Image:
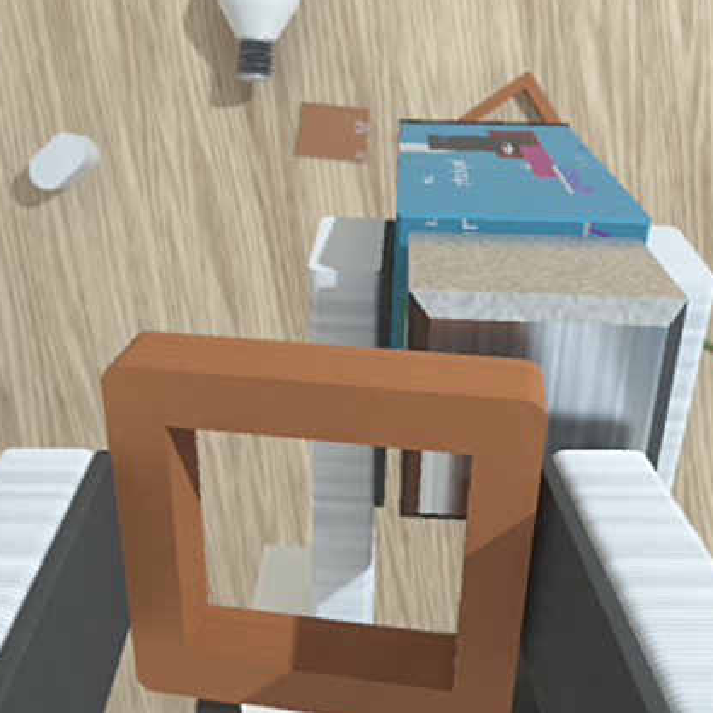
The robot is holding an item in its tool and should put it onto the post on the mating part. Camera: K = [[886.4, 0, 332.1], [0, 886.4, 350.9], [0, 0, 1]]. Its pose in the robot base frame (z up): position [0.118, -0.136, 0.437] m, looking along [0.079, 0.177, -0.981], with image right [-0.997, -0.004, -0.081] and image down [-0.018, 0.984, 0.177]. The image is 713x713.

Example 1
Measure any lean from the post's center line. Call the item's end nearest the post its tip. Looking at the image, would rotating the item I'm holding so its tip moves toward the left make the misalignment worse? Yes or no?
No

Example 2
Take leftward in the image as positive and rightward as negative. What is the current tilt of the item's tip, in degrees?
-5°

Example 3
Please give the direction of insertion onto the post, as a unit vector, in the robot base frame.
[0.00, -0.24, -0.97]

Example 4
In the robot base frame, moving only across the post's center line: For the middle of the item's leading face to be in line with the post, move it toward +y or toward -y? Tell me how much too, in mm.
-y, 9.3 mm

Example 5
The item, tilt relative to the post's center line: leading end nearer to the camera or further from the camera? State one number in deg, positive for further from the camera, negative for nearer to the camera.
-1

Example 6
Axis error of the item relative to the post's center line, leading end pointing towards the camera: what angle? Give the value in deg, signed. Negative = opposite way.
1

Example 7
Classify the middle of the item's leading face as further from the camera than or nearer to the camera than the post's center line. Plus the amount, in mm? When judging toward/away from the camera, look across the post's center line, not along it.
further, 8.3 mm

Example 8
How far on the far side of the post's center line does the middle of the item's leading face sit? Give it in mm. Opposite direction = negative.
8.3

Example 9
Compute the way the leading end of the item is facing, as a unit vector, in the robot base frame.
[-0.09, -0.26, -0.96]

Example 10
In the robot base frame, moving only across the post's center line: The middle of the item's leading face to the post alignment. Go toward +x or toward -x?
-x

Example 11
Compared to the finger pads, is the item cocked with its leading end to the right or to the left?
right

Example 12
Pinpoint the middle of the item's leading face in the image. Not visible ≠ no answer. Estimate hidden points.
(330,515)

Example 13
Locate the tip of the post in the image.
(536,425)

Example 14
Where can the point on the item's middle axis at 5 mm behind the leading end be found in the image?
(321,546)

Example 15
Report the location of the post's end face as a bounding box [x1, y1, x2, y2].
[418, 317, 668, 523]

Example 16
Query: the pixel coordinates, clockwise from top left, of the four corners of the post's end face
(429,317), (668,326), (633,523), (418,512)

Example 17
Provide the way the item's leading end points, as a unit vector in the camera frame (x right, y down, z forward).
[0.17, -0.42, 0.89]

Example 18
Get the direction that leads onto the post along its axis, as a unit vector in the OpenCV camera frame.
[0.08, -0.41, 0.91]

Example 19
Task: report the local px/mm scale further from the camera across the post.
9.1

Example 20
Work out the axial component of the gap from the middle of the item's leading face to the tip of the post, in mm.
2.2 mm

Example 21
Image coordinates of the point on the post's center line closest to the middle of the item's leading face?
(539,436)

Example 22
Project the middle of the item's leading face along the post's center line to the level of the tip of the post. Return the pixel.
(332,503)
